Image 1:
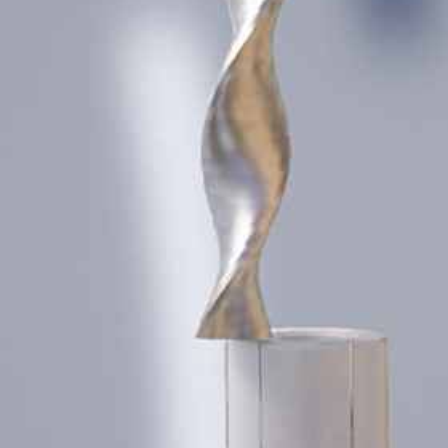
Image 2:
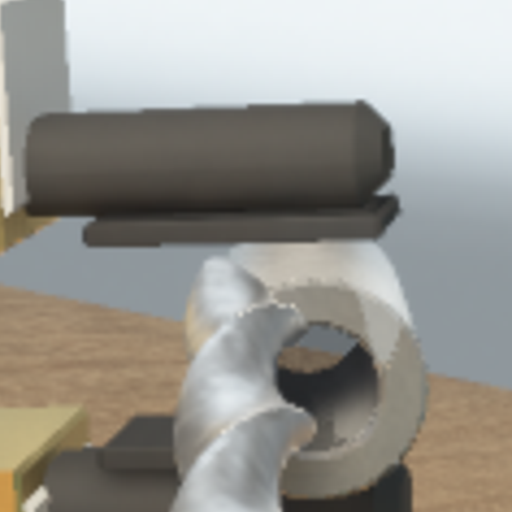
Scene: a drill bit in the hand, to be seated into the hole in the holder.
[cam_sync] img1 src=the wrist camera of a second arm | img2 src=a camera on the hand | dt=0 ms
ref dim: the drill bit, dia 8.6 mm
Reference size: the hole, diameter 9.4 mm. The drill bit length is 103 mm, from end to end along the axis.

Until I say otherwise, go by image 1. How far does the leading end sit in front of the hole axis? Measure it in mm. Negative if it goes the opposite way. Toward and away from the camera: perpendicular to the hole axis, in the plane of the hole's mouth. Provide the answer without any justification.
4.4
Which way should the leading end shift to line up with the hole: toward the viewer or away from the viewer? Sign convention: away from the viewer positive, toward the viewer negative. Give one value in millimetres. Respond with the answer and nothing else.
4.4
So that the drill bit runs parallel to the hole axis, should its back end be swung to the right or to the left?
left
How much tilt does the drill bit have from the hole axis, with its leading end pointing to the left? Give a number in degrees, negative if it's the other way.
4.3
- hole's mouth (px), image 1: (305, 335)
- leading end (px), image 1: (234, 337)
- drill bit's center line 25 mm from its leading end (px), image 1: (251, 73)
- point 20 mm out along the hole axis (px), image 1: (303, 135)
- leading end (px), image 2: (245, 304)
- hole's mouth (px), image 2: (315, 391)
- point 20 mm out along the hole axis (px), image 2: (325, 466)
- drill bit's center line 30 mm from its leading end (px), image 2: (245, 443)
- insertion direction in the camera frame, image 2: [0.01, -0.11, 0.99]
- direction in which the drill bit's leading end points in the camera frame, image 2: [0.01, -0.18, 0.98]
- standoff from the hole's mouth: 0.4 mm
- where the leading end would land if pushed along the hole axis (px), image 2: (245, 303)
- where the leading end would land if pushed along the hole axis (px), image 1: (234, 341)
